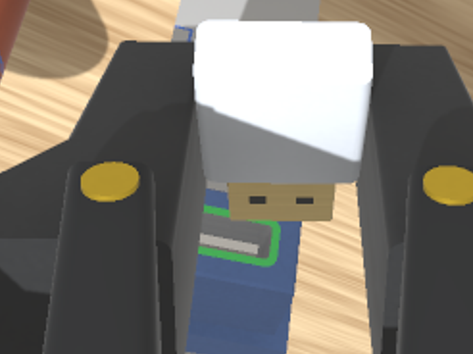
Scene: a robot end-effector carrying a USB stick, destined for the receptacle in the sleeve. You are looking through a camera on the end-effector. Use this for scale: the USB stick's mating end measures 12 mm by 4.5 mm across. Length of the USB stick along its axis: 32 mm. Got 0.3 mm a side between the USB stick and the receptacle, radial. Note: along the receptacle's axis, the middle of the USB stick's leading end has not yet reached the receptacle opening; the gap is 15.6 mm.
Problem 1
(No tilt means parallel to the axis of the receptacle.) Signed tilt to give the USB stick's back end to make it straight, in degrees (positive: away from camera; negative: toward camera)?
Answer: +9°

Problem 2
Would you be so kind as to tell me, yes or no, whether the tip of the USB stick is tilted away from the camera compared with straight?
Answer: Yes

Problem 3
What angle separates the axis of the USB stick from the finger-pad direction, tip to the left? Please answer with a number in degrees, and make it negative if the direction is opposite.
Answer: 0

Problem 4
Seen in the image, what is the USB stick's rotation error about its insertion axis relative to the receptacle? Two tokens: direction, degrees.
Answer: anticlockwise 6

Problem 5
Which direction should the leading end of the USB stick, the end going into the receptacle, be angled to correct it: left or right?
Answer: left

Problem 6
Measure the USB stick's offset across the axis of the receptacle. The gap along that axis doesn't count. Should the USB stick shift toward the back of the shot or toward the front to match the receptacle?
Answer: Toward the back

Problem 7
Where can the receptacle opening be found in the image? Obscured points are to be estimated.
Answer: (224, 233)

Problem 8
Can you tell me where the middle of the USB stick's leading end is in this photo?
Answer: (281, 204)

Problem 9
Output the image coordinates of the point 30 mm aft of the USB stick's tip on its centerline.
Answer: (283, 65)

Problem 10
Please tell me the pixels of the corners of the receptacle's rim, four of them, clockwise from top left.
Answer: (180, 207), (272, 226), (268, 260), (173, 241)

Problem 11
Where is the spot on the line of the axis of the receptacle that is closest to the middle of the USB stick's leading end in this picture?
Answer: (246, 170)

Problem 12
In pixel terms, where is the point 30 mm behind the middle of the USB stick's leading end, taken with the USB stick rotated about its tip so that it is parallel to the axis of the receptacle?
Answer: (346, 47)

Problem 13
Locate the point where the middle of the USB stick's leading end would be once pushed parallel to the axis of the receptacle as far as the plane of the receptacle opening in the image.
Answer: (255, 265)
